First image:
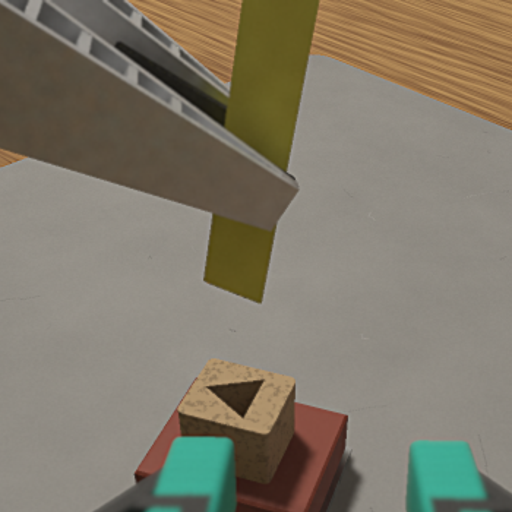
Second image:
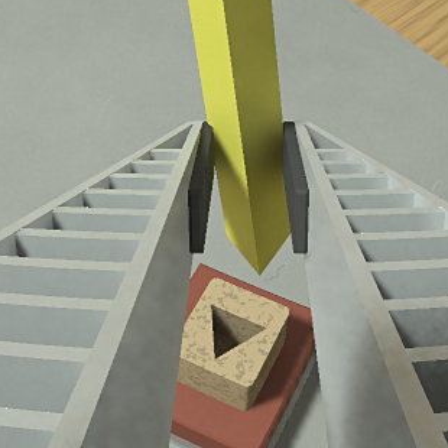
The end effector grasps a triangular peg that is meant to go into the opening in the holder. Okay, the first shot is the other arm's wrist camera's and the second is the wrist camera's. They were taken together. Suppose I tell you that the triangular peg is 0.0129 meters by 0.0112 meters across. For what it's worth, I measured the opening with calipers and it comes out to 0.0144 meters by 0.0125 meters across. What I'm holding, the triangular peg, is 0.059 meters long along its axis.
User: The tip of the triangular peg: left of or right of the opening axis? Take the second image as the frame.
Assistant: right
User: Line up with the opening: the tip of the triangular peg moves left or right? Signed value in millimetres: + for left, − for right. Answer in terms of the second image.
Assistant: +5.3
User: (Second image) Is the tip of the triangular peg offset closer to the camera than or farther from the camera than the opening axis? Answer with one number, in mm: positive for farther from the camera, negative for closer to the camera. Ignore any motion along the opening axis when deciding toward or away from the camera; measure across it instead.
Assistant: +1.6
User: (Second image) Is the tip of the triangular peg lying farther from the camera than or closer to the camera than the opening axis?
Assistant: farther
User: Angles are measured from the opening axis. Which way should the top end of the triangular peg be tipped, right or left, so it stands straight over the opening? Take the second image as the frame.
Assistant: It should be tipped right.
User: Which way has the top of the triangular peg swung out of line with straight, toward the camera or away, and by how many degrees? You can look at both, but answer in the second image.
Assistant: Away from the camera, 11°
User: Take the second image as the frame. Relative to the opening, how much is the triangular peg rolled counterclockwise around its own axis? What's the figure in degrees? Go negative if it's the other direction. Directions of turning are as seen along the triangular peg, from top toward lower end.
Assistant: +25
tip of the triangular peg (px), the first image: (240, 287)
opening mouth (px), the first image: (237, 394)
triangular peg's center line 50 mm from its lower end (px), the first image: (286, 16)
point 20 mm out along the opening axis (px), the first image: (234, 327)
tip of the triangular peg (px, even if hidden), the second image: (259, 248)
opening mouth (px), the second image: (230, 330)
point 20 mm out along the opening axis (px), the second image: (231, 289)
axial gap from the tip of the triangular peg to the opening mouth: 34.1 mm
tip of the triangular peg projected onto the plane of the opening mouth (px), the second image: (254, 325)
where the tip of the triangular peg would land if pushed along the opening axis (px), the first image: (245, 409)
